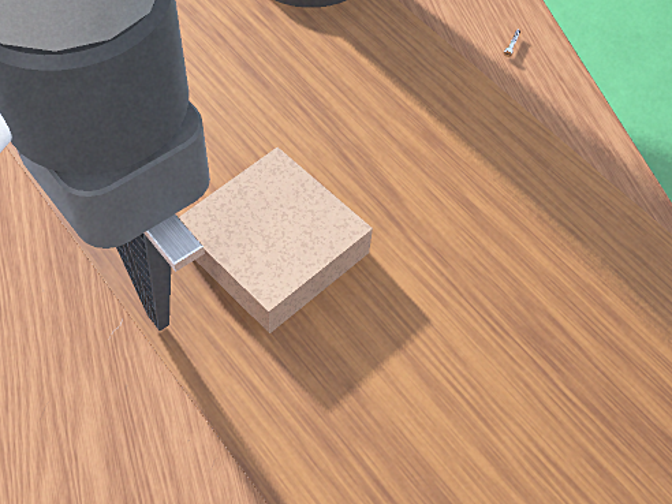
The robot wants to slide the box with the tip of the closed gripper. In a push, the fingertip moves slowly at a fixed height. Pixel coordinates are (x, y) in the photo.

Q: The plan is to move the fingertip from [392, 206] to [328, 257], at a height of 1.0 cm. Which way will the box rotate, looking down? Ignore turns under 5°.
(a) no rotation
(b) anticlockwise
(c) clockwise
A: c
